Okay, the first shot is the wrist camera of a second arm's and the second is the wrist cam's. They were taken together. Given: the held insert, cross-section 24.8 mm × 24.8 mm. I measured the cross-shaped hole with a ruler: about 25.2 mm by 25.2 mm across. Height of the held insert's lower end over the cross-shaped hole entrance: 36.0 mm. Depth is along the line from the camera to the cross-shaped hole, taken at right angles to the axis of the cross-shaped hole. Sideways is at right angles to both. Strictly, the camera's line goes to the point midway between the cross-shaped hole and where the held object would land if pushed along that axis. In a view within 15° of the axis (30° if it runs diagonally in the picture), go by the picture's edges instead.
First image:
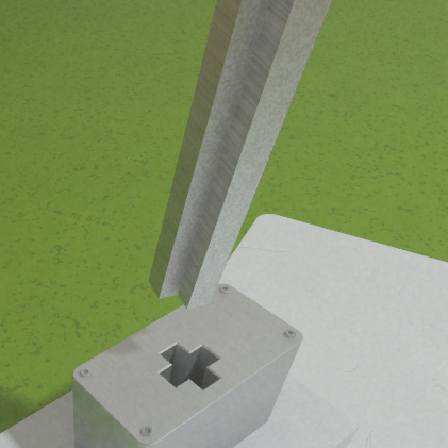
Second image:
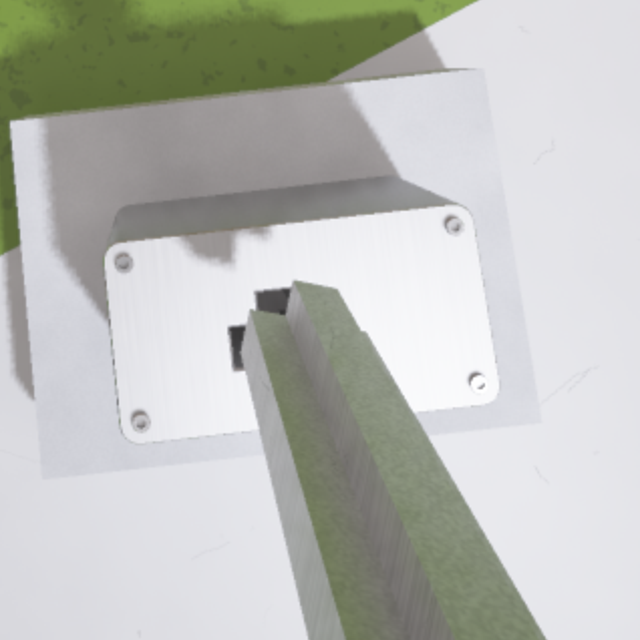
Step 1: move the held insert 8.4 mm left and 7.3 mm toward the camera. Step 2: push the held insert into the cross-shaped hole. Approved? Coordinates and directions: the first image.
Not yet. That move goes the wrong way. Tilt the held insert's back end 6° left and 5° away from the camera, pivoting on its tip. Roll it 18° counterclockwise, as seen from its back end. Shift the held insert 8.4 mm right and 7.3 mm toward the camera. Then slide it straight in.
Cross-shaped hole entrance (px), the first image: [189, 365]
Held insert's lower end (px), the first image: [182, 284]
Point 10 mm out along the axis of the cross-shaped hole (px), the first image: [192, 348]
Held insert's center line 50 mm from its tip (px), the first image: [220, 167]
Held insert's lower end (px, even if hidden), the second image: [303, 340]
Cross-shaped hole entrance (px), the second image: [282, 343]
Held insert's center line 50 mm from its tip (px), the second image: [363, 489]
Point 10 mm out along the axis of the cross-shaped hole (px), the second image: [288, 356]
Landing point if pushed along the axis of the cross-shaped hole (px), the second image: [279, 296]
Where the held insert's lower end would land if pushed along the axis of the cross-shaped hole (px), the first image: [171, 349]
